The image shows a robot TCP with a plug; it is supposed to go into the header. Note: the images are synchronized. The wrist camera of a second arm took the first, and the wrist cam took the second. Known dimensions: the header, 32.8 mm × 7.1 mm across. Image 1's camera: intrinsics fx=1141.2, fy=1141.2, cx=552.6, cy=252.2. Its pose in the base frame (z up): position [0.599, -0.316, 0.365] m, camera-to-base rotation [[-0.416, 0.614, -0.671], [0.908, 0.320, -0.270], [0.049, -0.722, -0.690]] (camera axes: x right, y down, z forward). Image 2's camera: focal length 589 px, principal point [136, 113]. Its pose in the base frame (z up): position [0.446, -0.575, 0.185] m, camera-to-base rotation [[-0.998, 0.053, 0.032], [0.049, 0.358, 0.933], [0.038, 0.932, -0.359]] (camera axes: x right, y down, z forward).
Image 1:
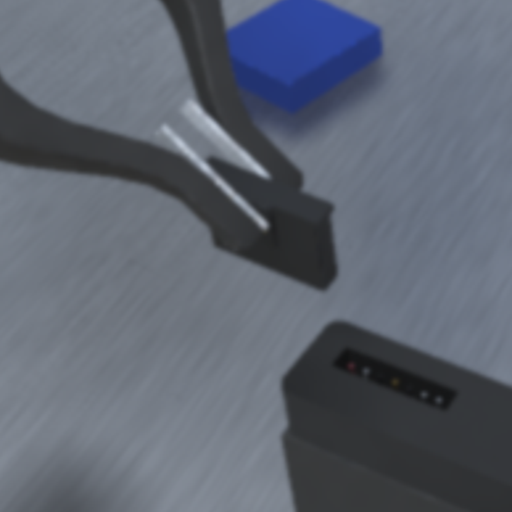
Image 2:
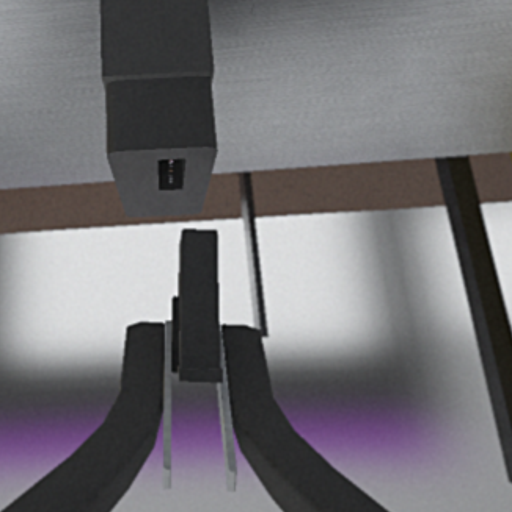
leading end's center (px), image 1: [275, 260]
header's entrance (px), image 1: [394, 378]
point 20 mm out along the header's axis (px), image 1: [390, 324]
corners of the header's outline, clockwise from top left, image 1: [345, 346], [459, 391], [445, 411], [330, 365]
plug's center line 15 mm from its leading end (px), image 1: [268, 219]
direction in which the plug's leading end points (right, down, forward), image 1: [-0.06, 0.67, 0.74]
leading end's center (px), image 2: [195, 238]
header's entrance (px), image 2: [171, 176]
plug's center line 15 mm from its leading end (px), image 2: [196, 315]
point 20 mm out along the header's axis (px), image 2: [175, 250]
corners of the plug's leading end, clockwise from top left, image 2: [181, 227], [218, 228], [207, 247], [177, 246]
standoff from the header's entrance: 22.6 mm
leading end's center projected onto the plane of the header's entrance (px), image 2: [188, 134]
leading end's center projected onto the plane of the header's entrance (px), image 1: [286, 323]

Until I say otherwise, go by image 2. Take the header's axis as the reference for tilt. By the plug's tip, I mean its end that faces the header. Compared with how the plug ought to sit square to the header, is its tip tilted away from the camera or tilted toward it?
Toward it

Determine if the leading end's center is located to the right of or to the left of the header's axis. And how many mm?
4.7 mm right

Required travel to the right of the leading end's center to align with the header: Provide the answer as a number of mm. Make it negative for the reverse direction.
-4.7

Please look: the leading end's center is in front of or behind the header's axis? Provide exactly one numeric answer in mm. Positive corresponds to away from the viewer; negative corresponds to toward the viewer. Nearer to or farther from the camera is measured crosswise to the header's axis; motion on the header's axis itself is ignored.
-34.3

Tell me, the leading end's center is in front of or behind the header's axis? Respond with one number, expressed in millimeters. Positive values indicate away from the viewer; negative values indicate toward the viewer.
-34.3
